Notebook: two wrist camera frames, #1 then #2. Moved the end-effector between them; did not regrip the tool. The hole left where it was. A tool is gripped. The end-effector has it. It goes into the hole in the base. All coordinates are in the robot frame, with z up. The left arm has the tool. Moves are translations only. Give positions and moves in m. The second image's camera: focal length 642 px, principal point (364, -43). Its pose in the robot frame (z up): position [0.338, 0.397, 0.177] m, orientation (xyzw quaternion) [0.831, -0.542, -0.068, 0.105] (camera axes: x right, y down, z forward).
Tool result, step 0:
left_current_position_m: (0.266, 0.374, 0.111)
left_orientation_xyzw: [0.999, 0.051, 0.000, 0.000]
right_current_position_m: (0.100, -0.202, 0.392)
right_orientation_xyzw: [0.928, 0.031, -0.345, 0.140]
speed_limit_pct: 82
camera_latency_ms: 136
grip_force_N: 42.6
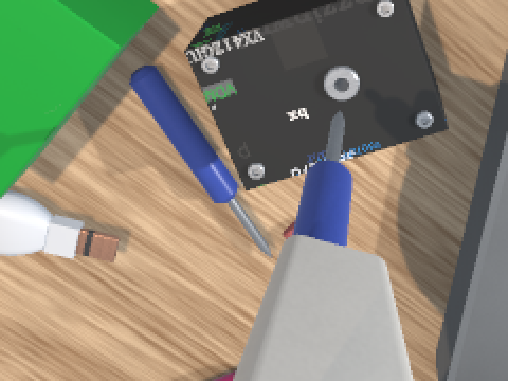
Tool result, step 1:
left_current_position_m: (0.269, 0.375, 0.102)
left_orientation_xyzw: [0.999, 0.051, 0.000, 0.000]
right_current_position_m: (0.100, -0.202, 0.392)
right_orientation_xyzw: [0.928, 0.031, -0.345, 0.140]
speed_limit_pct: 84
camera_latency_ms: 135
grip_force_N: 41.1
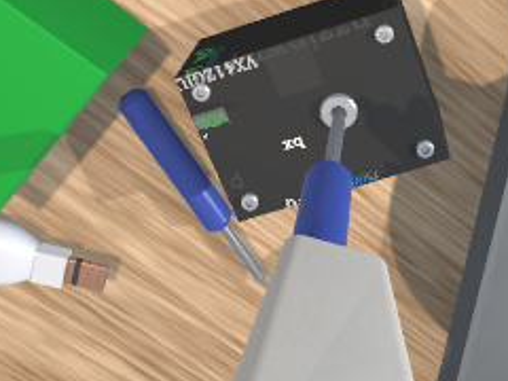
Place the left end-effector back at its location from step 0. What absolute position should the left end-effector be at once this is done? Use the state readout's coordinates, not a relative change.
(0.266, 0.374, 0.111)
